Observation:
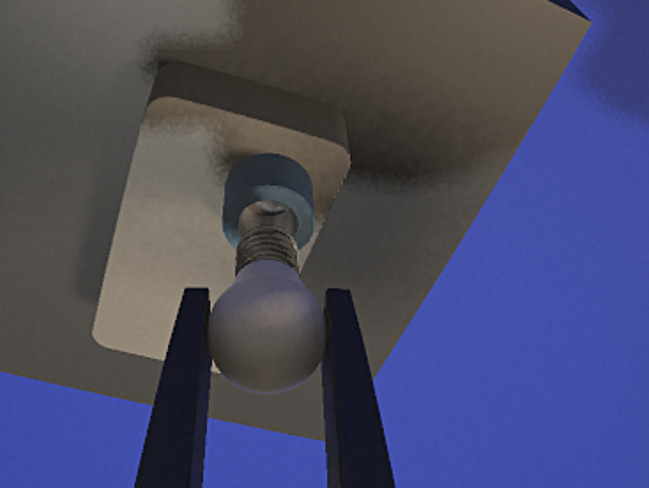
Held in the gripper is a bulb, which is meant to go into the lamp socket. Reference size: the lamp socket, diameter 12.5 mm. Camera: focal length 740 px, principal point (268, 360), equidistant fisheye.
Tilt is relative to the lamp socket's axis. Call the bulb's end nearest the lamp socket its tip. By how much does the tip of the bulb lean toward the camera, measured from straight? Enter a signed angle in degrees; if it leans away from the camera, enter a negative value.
-4°

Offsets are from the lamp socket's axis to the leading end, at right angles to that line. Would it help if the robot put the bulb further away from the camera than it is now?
Yes

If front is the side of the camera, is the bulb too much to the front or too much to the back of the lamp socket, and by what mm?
Too much to the front, 3.7 mm.

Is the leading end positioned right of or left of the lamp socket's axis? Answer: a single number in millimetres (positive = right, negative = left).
-0.1

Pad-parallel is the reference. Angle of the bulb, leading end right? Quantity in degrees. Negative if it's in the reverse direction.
0

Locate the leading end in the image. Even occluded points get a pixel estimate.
(267, 249)

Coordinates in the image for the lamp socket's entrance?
(268, 225)

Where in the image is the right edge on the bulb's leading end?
(297, 250)

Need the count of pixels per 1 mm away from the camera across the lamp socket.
3.9

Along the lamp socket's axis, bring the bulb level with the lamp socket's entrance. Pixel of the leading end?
(267, 210)
